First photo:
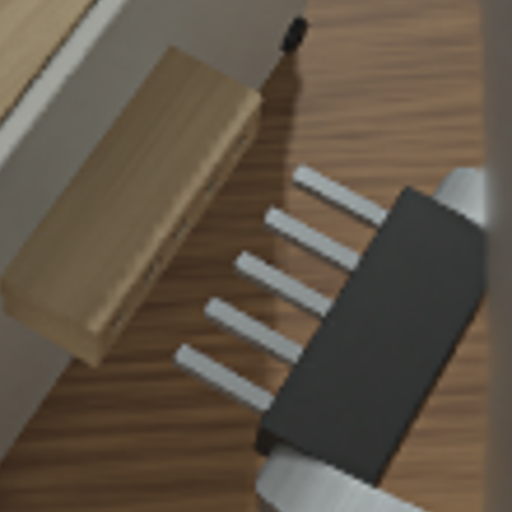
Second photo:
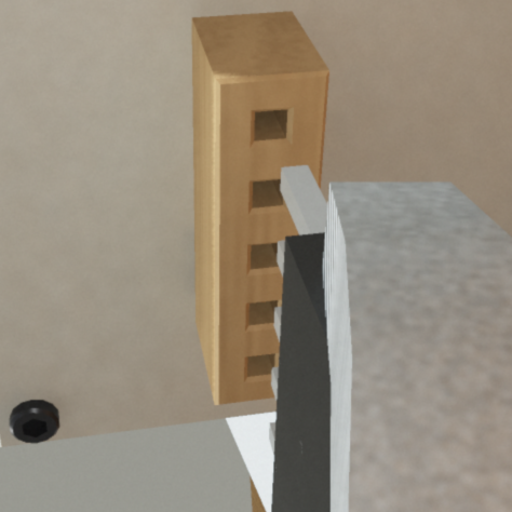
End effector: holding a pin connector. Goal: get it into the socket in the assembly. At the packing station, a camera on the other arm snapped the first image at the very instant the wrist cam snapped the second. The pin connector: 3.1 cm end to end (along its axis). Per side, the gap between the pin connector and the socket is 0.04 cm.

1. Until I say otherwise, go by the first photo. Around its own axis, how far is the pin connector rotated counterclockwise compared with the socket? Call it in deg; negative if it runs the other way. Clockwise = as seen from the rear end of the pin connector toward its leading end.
0
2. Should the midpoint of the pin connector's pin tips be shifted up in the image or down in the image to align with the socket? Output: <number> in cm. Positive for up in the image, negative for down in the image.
0.0
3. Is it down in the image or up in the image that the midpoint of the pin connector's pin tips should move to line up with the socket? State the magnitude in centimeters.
0.0 cm
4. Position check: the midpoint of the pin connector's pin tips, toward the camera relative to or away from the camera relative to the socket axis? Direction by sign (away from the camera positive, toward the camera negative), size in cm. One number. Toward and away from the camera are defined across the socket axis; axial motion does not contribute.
0.0
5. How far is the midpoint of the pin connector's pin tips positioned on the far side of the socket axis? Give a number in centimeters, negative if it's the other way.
0.0
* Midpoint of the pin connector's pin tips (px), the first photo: (238, 262)
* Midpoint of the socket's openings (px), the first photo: (182, 229)
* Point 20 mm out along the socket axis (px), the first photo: (308, 301)
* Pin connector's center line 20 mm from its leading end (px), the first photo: (368, 334)
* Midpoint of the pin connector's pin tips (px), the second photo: (286, 315)
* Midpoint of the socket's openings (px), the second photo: (266, 258)
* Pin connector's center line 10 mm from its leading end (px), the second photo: (312, 388)
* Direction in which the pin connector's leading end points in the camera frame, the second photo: [-0.17, -0.53, 0.83]
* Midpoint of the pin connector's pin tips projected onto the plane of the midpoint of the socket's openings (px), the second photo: (266, 259)
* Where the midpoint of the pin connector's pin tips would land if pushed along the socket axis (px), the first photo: (181, 229)
